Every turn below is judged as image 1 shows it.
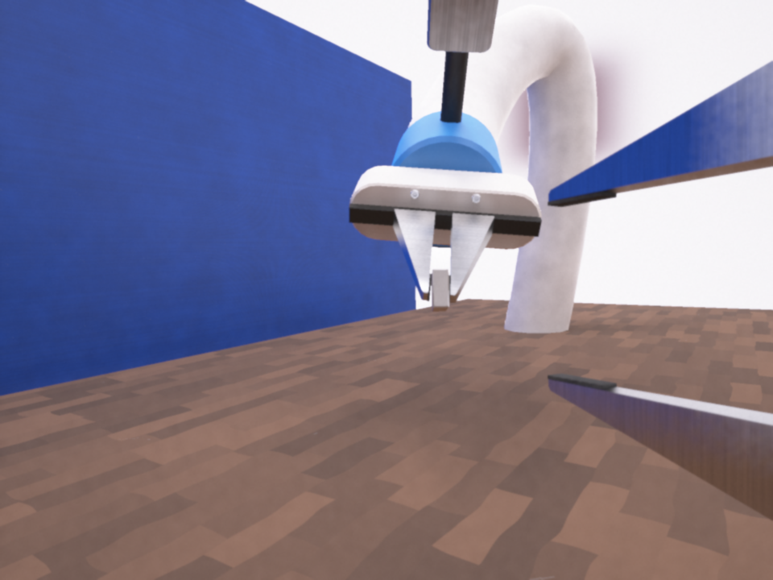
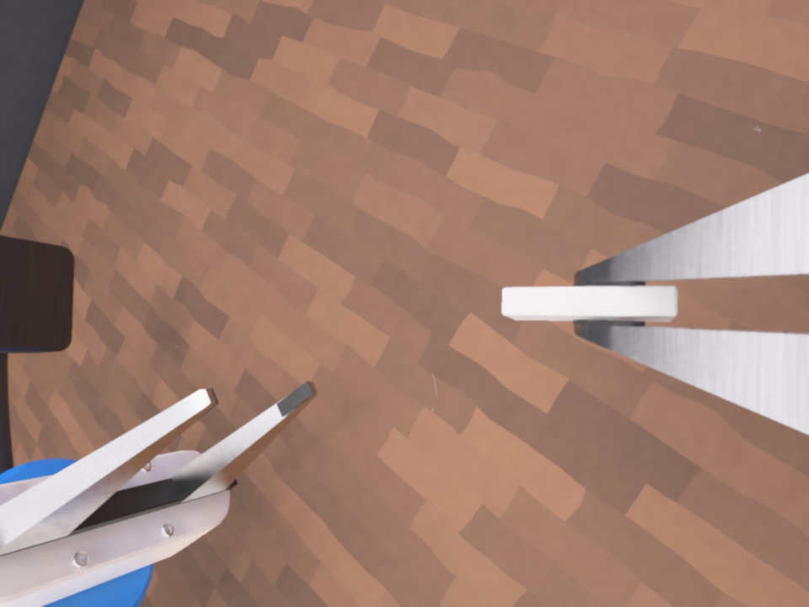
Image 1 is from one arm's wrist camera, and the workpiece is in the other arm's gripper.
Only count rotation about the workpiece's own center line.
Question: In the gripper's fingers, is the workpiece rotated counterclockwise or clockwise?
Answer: counterclockwise
